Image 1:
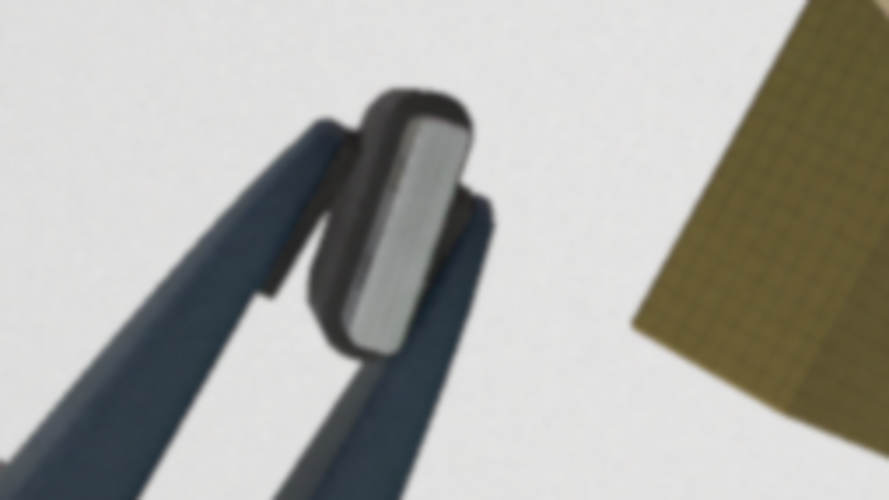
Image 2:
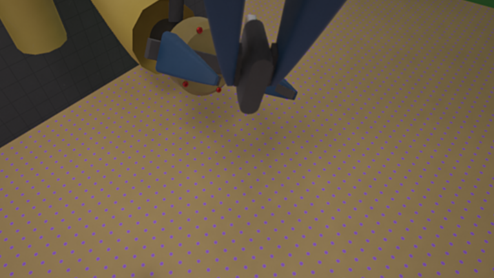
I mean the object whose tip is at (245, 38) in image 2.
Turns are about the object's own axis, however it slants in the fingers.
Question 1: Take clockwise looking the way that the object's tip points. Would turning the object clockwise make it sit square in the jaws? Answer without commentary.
no
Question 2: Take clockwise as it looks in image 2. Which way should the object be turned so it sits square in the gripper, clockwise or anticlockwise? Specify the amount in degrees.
9° anticlockwise
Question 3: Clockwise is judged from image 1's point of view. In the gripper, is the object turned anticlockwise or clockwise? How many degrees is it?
9° anticlockwise
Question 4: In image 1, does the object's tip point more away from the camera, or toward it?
toward
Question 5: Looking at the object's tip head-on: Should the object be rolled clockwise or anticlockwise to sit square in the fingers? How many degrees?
9° clockwise
